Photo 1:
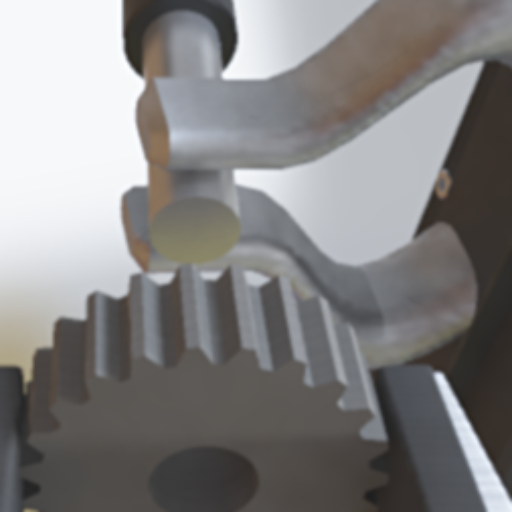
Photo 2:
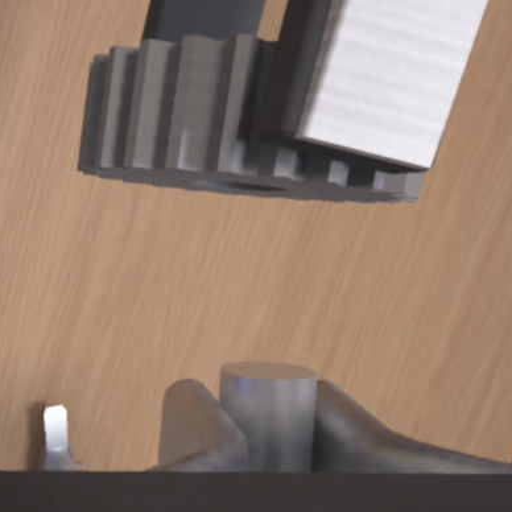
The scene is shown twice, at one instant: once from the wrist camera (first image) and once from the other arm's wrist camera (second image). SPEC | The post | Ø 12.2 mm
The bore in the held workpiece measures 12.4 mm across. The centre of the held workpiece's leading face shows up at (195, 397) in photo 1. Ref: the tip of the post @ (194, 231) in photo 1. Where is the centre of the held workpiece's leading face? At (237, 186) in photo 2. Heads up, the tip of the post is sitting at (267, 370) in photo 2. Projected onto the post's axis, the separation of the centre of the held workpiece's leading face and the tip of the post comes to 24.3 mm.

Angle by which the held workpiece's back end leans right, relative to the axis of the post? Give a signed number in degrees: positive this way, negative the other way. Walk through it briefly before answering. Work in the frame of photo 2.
Leading end at (237, 186)
10 mm back along its center line: (249, 106)
If it were straight, that would be at (241, 106)
The difference has a component of 8.5 px right
At about 8.31 px/mm, that's 8.5 / 8.31 = 1.0 mm
Its back end leans asin(1.0 / 10) = 6° that way, so its leading end points left
=> +6
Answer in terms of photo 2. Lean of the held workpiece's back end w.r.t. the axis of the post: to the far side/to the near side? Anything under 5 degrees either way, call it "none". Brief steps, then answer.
If it were straight, the held workpiece would be seen about 91° from end-on
It's seen about 94° from end-on
Its back end leans 94 - 91 = 3° to the far side, so its leading end points to the near side
=> none
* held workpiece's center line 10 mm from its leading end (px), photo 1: (201, 459)
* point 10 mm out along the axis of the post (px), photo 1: (198, 284)
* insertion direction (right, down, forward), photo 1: [0.00, -0.72, 0.69]
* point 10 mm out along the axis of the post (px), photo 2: (271, 296)
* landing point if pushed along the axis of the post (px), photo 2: (228, 370)
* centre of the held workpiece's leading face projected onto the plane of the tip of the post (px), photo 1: (186, 259)
